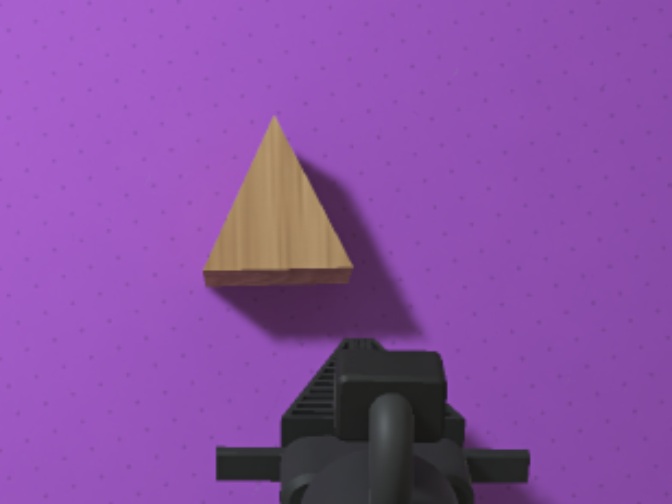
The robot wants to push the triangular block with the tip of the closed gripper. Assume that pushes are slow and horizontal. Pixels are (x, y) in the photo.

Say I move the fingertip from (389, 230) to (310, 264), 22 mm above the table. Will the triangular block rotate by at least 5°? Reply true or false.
true
